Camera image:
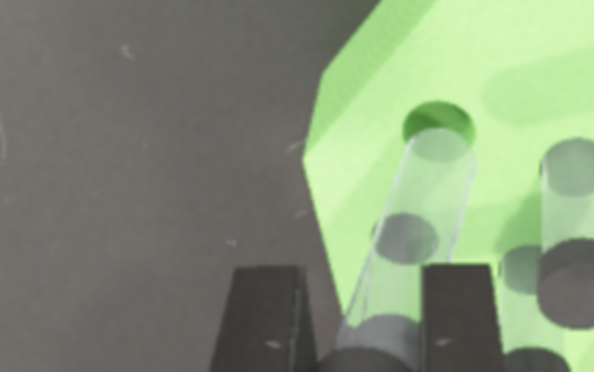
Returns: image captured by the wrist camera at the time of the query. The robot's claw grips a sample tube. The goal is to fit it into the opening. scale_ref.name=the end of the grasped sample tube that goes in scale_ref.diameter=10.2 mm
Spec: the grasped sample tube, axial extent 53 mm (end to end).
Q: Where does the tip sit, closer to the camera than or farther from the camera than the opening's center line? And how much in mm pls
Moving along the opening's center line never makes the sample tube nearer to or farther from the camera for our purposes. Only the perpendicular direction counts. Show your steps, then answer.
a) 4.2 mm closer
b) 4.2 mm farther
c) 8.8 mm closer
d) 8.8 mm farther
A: Tip at (441, 157), opening at (438, 132)
Gap along the axis ≈ 12.0 mm
Pushed straight in, it lands at (445, 109)
Its miss has a component of 23.8 px closer to the camera
Scale that way ≈ 5.72 px/mm
Offset = 23.8 / 5.72 = 4.2 mm
Answer: a
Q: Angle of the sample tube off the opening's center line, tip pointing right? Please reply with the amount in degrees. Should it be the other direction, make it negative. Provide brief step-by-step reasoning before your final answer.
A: Tip at (441, 157)
30 mm back along its center line: (398, 290)
If it were straight, that would be at (428, 303)
The difference has a component of 30.7 px left
At about 8.27 px/mm, that's 30.7 / 8.27 = 3.7 mm
Its tail end leans asin(3.7 / 30) = 7° that way, so its tip points right
Answer: 7
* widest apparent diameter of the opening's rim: 75 px
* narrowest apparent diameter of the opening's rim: 62 px
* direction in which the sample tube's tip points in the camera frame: [0.16, -0.67, 0.72]
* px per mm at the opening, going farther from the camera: 5.6
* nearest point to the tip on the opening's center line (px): (434, 180)
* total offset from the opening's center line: 4.2 mm
